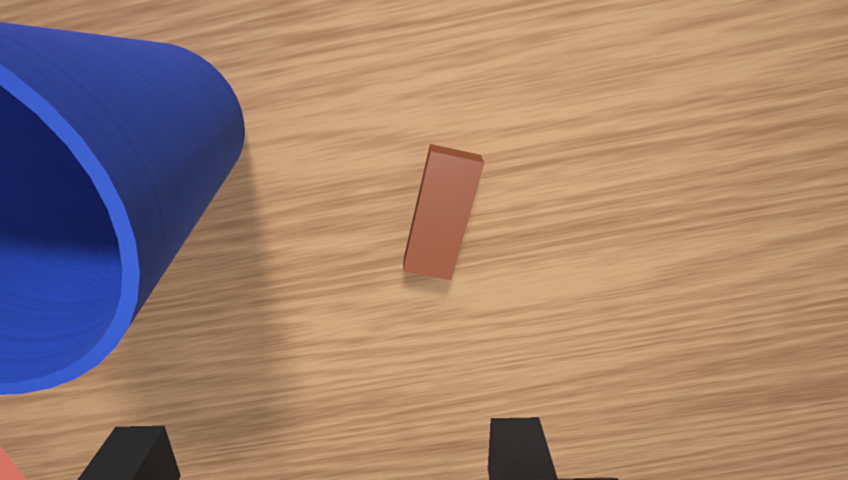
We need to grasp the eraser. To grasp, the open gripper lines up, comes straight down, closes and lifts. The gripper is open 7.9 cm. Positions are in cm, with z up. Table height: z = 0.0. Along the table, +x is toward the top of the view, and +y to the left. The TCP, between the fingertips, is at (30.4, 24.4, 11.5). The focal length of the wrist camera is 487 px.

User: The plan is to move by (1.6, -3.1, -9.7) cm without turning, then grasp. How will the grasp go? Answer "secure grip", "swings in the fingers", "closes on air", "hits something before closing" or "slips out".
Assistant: closes on air
